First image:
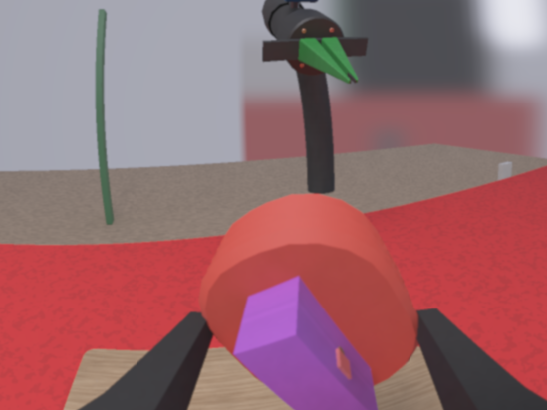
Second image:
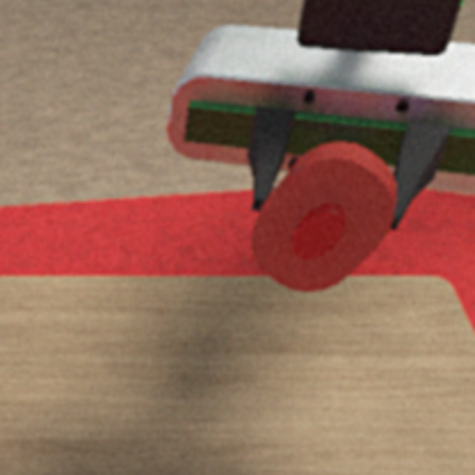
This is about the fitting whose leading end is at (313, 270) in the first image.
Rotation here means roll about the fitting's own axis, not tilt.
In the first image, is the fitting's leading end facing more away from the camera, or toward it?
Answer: away
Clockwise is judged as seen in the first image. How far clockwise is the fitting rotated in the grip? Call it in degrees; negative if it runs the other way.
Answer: -28
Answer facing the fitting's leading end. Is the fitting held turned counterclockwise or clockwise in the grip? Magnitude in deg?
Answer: 28° clockwise
